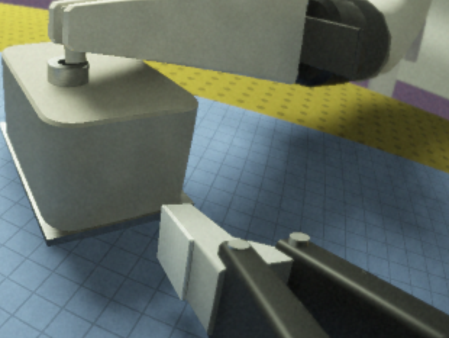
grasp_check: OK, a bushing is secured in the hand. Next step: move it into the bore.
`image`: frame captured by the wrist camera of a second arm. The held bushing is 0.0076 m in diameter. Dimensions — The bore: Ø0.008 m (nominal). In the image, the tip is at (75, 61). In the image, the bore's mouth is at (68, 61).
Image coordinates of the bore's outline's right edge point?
(79, 62)
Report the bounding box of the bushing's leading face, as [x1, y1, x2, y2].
[65, 59, 86, 63]
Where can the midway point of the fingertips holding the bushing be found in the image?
(57, 25)
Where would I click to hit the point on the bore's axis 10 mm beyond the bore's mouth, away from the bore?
(68, 34)
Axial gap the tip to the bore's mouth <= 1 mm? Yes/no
Yes
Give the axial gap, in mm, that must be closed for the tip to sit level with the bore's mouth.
0.9 mm
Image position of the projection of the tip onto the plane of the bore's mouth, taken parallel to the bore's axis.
(75, 63)
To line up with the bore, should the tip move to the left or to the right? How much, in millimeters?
2.7 mm left
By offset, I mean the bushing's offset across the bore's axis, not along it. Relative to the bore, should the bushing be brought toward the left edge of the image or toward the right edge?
It should be brought toward the left edge.
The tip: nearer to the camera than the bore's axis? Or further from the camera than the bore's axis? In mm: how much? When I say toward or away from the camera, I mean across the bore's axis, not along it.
2.1 mm nearer
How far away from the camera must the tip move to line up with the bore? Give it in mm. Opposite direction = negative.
2.1
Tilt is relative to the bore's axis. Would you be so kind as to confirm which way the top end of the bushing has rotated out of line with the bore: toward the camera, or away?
Away
